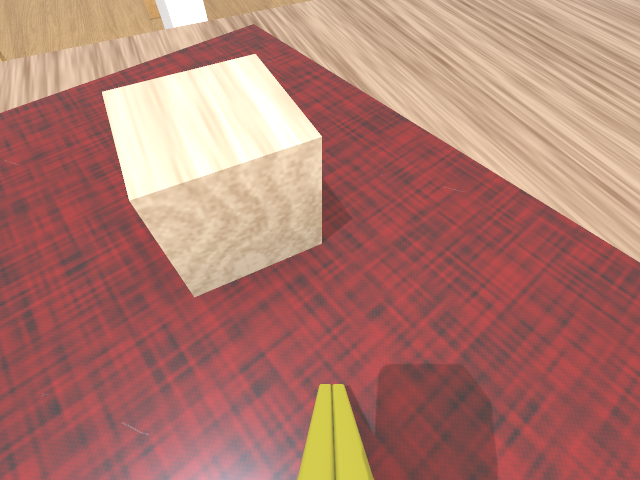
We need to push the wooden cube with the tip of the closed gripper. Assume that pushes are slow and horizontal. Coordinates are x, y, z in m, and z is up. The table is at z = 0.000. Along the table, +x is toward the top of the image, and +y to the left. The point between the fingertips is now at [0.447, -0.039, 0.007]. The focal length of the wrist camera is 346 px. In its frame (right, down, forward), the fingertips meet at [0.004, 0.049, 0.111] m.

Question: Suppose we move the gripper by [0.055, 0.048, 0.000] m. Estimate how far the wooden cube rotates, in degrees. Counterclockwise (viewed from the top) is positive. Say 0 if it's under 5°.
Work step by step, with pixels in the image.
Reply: The push goes from [331, 393] to [213, 251].
In the image, it goes mostly up.
The center of mass is at [224, 176]. Projected to the push's height, it's at [235, 212].
The push's line passes left of the center of mass.
Pushing up, left of the center of mass, turns it clockwise.
Answer: -17

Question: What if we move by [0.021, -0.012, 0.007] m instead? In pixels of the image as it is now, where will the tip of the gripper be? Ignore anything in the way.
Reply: [367, 323]

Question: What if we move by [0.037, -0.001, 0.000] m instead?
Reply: [333, 291]

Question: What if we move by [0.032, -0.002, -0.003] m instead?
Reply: [335, 306]

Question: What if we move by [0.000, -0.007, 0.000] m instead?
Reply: [354, 393]
